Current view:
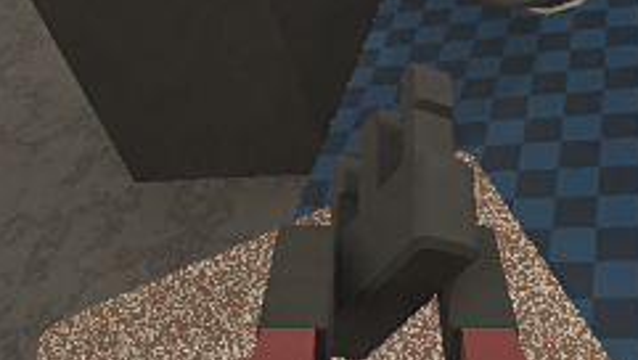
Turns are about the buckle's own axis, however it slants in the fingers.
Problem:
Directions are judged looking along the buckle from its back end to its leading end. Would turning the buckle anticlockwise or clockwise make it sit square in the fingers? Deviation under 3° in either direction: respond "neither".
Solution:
anticlockwise
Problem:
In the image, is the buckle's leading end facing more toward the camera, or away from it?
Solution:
away
